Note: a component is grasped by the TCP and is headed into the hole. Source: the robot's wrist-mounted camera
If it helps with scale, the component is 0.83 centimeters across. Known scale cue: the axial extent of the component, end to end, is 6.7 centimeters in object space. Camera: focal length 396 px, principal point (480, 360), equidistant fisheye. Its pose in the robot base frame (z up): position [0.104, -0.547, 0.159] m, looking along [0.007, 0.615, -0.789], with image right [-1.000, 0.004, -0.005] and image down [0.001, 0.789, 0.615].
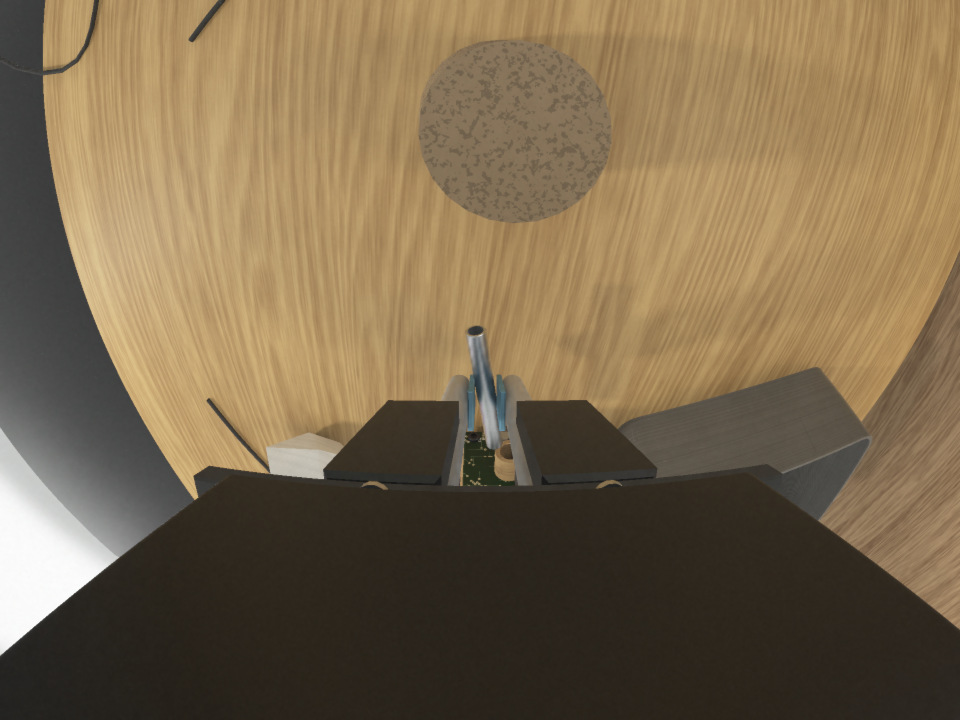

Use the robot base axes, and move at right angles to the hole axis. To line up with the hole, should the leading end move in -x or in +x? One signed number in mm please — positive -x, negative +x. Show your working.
Move right ≈ 7.9 mm, along [-1.00, 0.00, 0.08]
Move away from the camera ≈ 0.9 mm, along [-0.08, 0.00, -1.00]
x: 7.9 × -1.0 + 0.9 × -0.08 = -8.0 mm
Answer: 8.0
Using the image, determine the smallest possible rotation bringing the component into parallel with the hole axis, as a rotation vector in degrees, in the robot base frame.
[0, 0, -7]
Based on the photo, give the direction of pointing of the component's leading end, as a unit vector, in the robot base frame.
[-0.13, 0.99, -0.01]
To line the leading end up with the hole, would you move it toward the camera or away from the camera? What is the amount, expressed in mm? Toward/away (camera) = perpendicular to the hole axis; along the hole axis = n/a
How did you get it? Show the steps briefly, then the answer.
Leading end at (494, 442), hole at (509, 451)
Gap along the axis ≈ 7.1 mm
Pushed straight in, it lands at (494, 451)
Its miss has a component of 1.4 px toward the camera
Scale that way ≈ 1.53 px/mm
Offset = 1.4 / 1.53 = 0.9 mm
Answer: away, 0.9 mm
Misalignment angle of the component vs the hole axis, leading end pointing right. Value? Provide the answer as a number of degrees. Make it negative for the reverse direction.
7
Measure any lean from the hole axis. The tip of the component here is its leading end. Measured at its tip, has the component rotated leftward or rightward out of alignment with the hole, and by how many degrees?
Rightward, 7°
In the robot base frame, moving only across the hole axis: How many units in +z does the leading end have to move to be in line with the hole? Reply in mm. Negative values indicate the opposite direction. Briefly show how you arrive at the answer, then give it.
Move right ≈ 7.9 mm, along [-1.00, 0.00, 0.08]
Move away from the camera ≈ 0.9 mm, along [-0.08, 0.00, -1.00]
z: 7.9 × 0.08 + 0.9 × -1.0 = -0.3 mm
Answer: -0.3
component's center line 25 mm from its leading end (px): (488, 407)
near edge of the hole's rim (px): (509, 458)
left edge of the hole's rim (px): (500, 450)
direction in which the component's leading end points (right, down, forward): [0.13, 0.78, 0.61]
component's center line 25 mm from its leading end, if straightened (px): (495, 406)
